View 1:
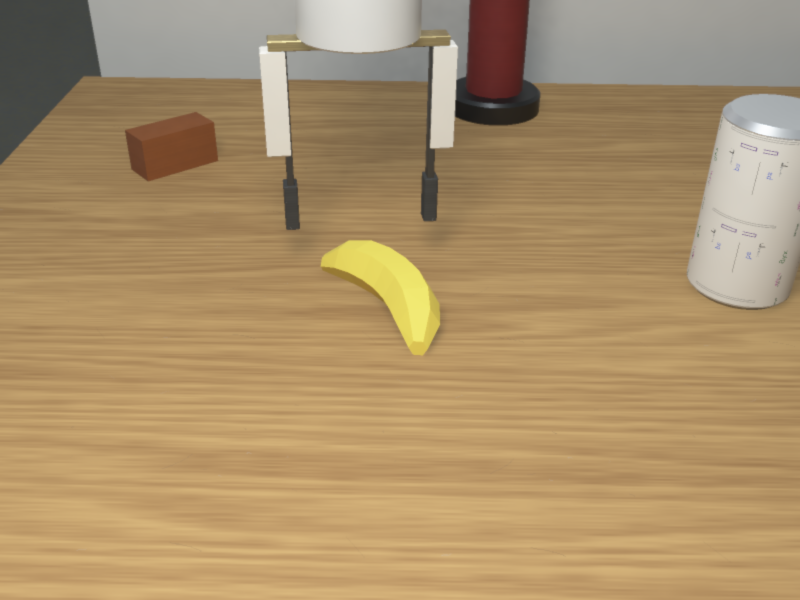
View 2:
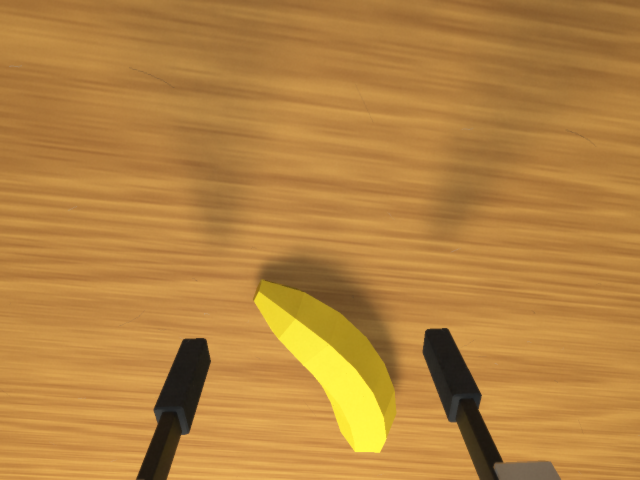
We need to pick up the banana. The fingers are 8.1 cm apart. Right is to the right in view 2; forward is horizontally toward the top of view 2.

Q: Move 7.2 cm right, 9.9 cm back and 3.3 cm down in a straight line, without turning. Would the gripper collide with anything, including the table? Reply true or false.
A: true
